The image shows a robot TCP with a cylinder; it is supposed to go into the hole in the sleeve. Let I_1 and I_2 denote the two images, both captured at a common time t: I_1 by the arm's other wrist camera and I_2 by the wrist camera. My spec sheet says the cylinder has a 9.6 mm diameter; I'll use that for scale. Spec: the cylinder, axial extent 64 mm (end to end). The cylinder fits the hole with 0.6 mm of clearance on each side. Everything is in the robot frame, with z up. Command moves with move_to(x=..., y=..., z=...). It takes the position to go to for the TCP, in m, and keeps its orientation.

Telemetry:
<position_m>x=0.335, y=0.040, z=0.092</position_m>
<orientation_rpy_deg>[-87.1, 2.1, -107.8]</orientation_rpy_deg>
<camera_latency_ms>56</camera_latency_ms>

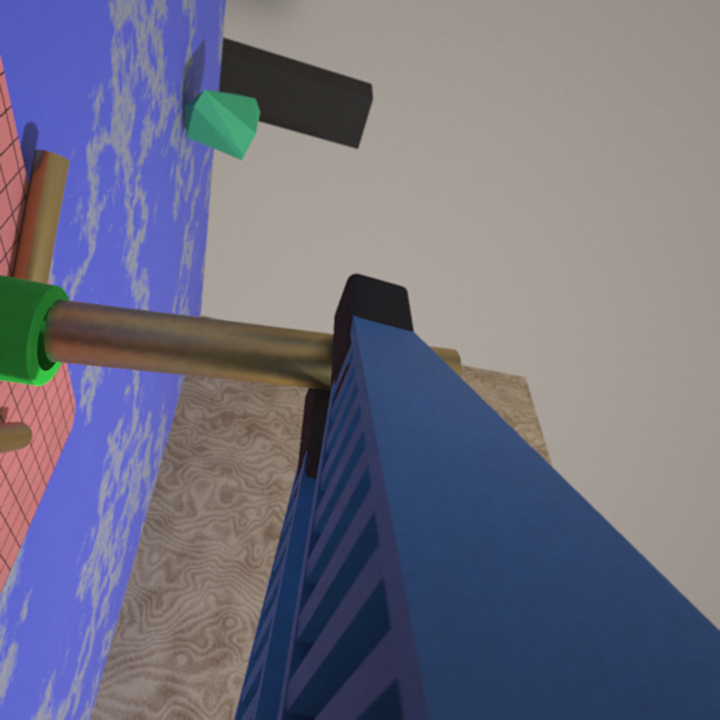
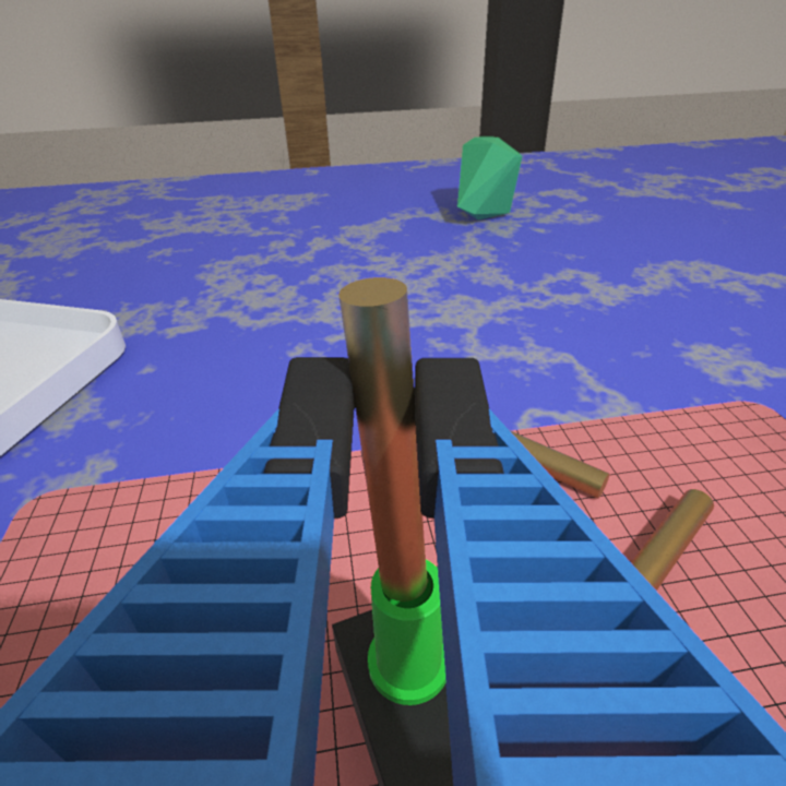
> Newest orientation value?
[-87.1, 2.1, -107.8]
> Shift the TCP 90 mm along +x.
move_to(x=0.425, y=0.040, z=0.092)
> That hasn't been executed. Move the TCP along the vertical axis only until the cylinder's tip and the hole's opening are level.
move_to(x=0.335, y=0.040, z=0.092)
